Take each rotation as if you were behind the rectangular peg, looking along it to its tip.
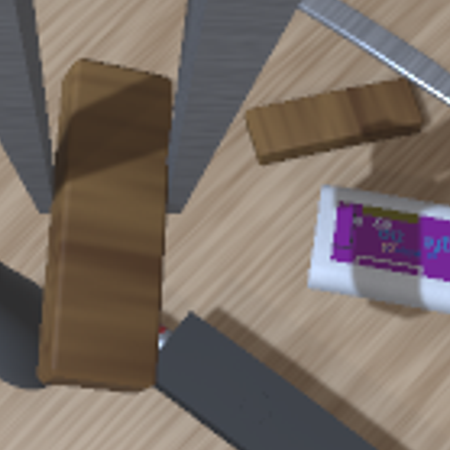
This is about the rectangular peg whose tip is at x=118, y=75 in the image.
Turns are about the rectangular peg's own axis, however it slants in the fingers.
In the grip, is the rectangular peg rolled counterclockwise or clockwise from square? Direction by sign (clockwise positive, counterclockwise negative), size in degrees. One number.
+19
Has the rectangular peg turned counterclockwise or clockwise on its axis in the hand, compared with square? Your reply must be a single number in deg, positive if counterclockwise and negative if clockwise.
-19
